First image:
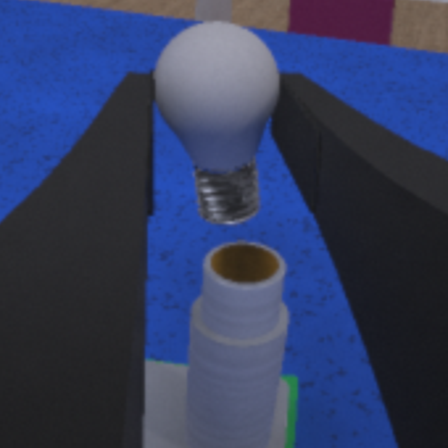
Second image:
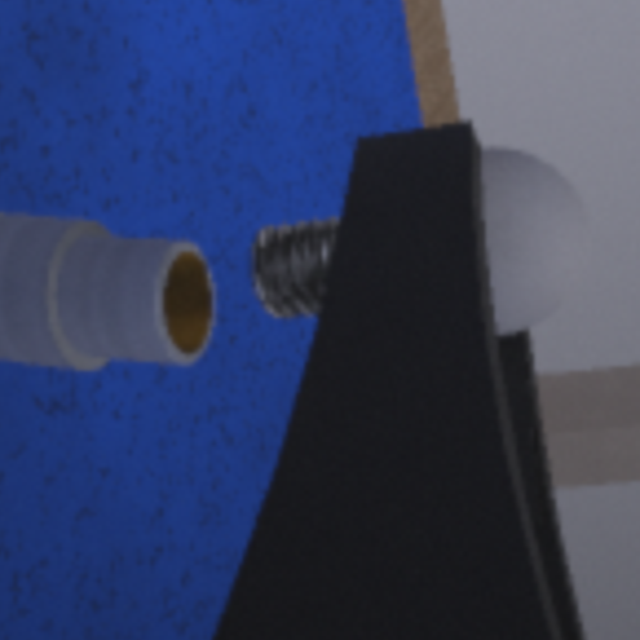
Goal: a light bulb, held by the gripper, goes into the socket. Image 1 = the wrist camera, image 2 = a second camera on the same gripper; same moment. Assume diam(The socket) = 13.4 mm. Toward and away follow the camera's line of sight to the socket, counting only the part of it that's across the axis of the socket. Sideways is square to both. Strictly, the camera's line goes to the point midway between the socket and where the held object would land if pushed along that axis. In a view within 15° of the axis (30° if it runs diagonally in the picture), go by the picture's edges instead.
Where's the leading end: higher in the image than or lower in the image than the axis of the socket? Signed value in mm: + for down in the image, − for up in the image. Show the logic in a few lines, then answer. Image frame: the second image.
Leading end at [271, 272], socket at [188, 302]
Gap along the axis ≈ 10.7 mm
Pushed straight in, it lands at [185, 270]
Its miss has a component of 32.0 px up in the image
Scale that way ≈ 7.82 px/mm
Offset = 32.0 / 7.82 = 4.1 mm
=> -4.1
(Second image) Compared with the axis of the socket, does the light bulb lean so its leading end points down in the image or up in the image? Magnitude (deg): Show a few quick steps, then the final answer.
Leading end at [271, 272]
30 mm back along its center line: [526, 233]
If it were straight, that would be at [535, 261]
The difference has a component of 27.7 px up in the image
At about 8.53 px/mm, that's 27.7 / 8.53 = 3.2 mm
Its back end leans asin(3.2 / 30) = 6° that way, so its leading end points down in the image
=> 6° down
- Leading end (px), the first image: [229, 210]
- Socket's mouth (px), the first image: [244, 263]
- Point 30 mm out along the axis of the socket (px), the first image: [256, 123]
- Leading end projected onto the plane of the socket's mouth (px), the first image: [226, 256]
